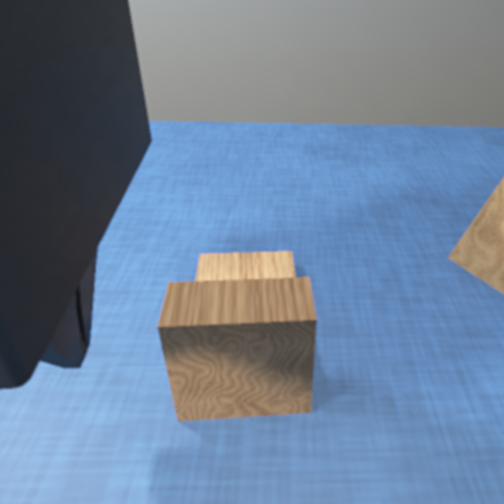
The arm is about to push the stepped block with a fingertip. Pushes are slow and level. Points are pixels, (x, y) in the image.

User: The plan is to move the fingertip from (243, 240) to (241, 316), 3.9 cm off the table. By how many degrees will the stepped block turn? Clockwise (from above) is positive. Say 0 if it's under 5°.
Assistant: 0
